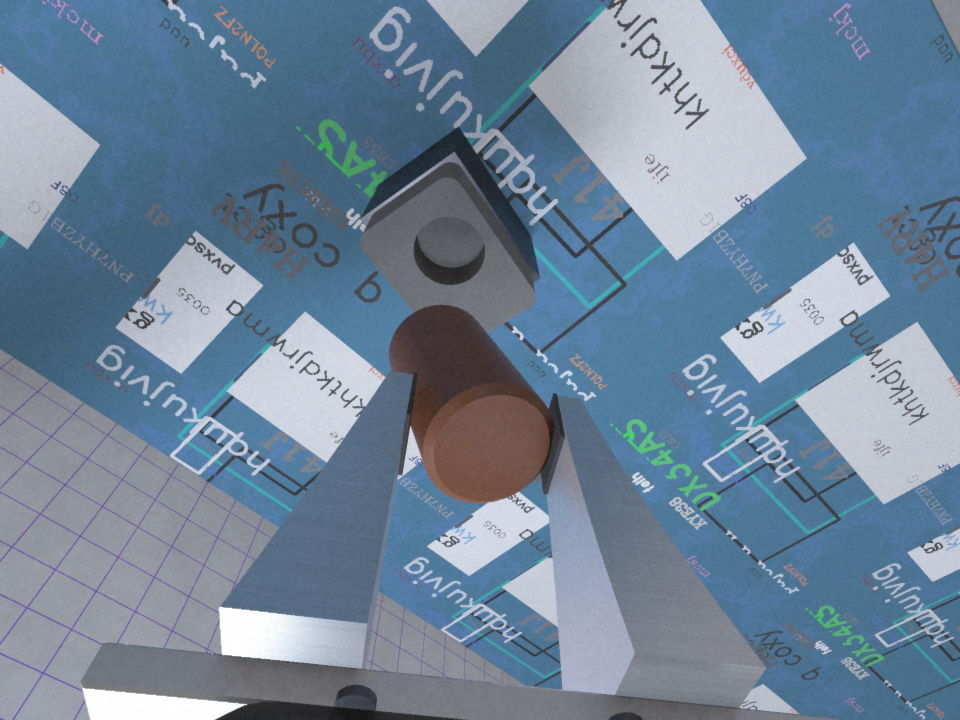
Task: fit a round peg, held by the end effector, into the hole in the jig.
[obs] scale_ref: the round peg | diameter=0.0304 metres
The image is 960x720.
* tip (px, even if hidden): (437, 350)
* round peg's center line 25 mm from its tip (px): (455, 383)
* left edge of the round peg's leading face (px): (394, 348)
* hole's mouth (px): (449, 251)
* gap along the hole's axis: 8.5 cm

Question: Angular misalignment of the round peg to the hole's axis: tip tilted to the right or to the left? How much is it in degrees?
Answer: 14° left
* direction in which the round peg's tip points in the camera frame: [-0.26, -0.37, 0.89]
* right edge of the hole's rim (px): (484, 256)

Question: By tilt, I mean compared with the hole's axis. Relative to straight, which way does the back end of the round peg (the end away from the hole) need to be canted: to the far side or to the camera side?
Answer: Far side

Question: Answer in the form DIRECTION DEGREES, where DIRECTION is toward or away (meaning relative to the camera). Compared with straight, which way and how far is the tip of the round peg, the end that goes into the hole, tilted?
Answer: away 10

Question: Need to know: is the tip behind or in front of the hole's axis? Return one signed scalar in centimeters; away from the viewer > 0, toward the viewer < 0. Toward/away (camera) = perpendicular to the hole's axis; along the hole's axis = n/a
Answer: 0.0
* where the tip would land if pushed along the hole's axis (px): (449, 251)
